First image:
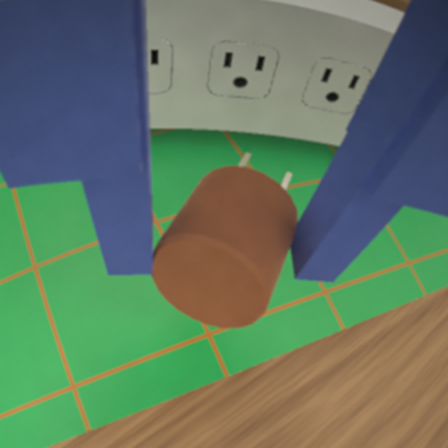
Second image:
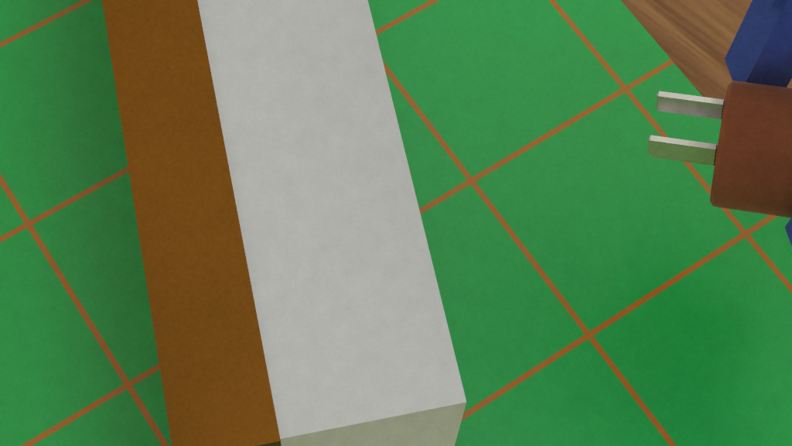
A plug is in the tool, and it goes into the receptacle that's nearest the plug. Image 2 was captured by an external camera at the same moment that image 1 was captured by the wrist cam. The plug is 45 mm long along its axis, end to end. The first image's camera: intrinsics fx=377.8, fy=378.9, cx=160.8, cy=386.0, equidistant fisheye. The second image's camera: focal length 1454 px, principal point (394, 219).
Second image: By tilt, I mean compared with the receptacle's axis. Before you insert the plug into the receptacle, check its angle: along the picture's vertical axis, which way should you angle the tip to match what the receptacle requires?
Down

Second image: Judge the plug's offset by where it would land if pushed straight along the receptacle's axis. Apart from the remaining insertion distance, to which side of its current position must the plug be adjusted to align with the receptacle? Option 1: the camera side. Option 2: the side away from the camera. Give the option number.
2

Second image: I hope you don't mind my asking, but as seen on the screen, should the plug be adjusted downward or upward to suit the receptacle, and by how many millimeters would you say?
Upward, 1.8 mm

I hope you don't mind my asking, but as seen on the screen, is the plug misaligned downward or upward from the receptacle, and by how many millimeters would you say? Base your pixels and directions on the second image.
Downward, 1.8 mm

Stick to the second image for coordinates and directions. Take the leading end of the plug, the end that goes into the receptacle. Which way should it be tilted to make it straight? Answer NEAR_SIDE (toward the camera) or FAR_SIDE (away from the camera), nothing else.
NEAR_SIDE

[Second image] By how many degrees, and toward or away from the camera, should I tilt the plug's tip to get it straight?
21 degrees, toward the camera.
